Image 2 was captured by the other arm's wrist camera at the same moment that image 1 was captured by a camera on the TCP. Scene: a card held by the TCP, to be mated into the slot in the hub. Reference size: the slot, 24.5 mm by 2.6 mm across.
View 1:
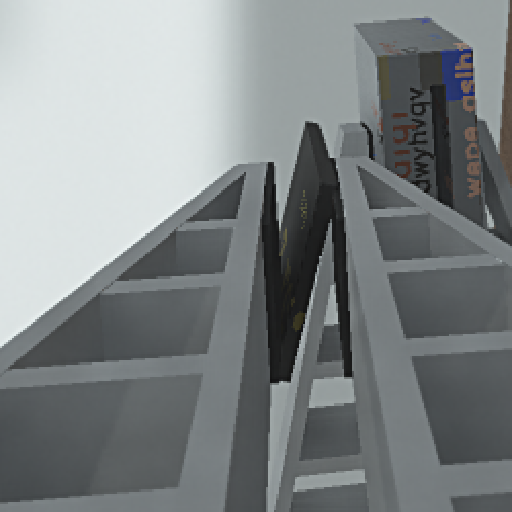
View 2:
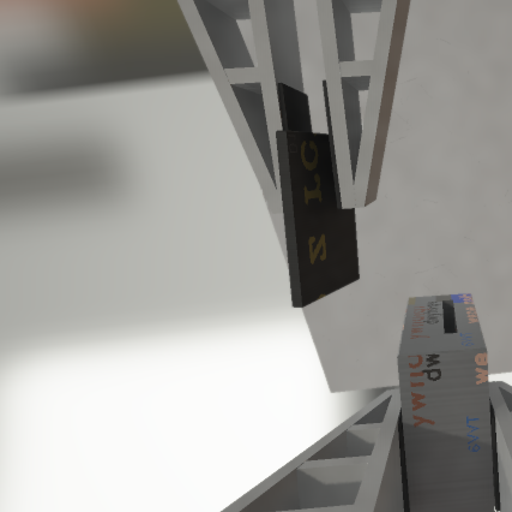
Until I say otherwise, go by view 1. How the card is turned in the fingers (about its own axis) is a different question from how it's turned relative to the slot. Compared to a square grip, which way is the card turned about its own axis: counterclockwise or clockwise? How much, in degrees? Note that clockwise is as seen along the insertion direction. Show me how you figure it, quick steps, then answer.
Across its leading end, its midline runs from (287, 196) to (300, 199)
Square in the fingers, that would run from (287, 198) to (300, 197)
So it's rolled about 17° clockwise
So: clockwise, 17°
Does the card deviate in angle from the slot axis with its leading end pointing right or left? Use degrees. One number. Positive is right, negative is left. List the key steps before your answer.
Leading end at (293, 197)
30 mm back along its center line: (304, 276)
If it were straight, that would be at (298, 278)
The difference has a component of 6.4 px right
At about 8.45 px/mm, that's 6.4 / 8.45 = 0.8 mm
Its back end leans asin(0.8 / 30) = 2° that way, so its leading end points left
So: -2
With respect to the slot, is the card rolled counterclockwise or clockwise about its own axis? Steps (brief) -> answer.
Across its leading end, its midline runs from (287, 196) to (300, 199)
Matched to the slot, that would run from (287, 198) to (300, 197)
So it's rolled about 18° clockwise
So: clockwise
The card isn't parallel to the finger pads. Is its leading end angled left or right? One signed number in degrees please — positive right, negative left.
-2
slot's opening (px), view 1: (442, 159)
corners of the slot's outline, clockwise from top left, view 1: (430, 85), (445, 84), (455, 232), (439, 233)
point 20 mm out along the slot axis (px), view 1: (468, 198)
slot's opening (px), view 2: (449, 315)
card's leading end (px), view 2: (329, 292)
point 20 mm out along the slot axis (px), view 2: (443, 223)
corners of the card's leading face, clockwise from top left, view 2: (292, 307), (351, 279), (359, 279), (302, 308)
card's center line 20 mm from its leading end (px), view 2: (321, 195)
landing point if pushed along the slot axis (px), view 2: (333, 325)
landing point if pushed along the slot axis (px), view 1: (293, 183)
